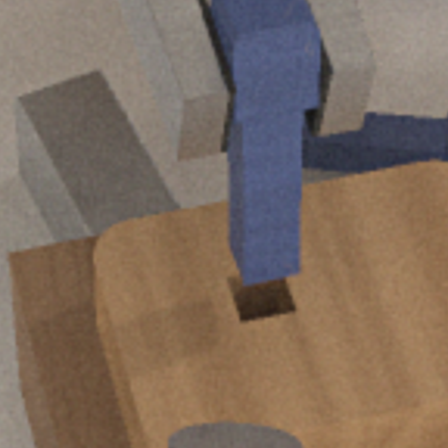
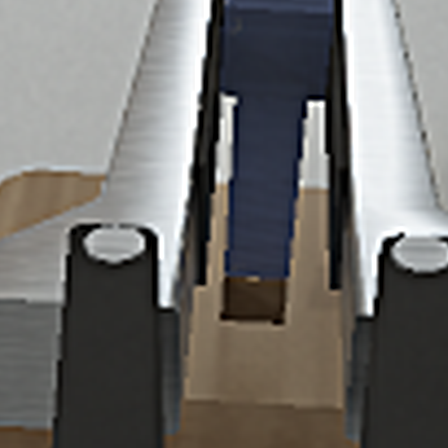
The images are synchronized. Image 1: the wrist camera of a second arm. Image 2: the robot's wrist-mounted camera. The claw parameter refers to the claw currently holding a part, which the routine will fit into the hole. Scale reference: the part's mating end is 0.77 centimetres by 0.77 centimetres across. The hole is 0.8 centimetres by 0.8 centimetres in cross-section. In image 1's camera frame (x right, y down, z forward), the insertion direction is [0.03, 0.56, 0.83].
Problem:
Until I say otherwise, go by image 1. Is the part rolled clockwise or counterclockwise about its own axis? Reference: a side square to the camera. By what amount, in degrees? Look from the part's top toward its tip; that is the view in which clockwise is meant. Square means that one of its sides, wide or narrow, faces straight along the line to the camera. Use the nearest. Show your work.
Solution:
Across its tip, its midline runs from (236, 266) to (291, 255)
Square to the camera, that would run from (235, 261) to (292, 260)
So it's rolled about 16° counterclockwise
So: counterclockwise, 16°
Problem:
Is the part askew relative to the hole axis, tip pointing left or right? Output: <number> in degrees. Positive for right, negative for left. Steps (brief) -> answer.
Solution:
Tip at (264, 261)
30 mm back along its center line: (264, 94)
If it were straight, that would be at (275, 117)
The difference has a component of 12.8 px left
At about 8.02 px/mm, that's 12.8 / 8.02 = 1.6 mm
Its top leans asin(1.6 / 30) = 3° that way, so its tip points right
So: 3
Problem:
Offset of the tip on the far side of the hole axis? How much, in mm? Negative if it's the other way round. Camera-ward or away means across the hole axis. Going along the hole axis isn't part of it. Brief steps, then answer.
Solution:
Image 1: tip at (264, 261), hole at (261, 294)
Image 2: tip at (257, 253), hole at (254, 300)
Let g be the gap along the axis, d the offset away from image 1's camera, and s the offset to the right in image 1
s ≈ 0.0 mm
In image 1 it looks 4.6 mm out along the axis: 0.58 g + 0.81 d = 4.6
In image 2 it looks 5.6 mm out along the axis: 0.72 g - 0.65 d + 0.22 s = 5.6
Solving: g = 7.8 mm, d = 0.1 mm
So: 0.1
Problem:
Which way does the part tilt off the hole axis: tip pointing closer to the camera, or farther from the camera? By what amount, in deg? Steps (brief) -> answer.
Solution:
Tip at (264, 261)
30 mm back along its center line: (264, 94)
If it were straight, that would be at (275, 117)
The difference has a component of 23.7 px farther from the camera
At about 6.11 px/mm, that's 23.7 / 6.11 = 3.9 mm
Its top leans asin(3.9 / 30) = 7° that way, so its tip points closer to the camera
So: closer, 7°
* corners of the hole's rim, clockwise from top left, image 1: (226, 277), (281, 266), (297, 311), (241, 322)
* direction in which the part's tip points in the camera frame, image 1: [0.07, 0.66, 0.75]
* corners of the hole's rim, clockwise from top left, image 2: (223, 276), (287, 280), (285, 324), (219, 320)
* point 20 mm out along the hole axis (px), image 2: (263, 174)
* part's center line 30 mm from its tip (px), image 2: (272, 71)
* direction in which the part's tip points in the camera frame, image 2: [-0.04, 0.76, 0.65]
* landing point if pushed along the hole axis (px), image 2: (254, 300)
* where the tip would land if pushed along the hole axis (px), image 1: (261, 294)
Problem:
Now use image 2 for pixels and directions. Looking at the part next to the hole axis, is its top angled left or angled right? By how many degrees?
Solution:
right, 1°
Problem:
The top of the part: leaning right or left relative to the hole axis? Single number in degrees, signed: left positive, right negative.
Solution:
-1
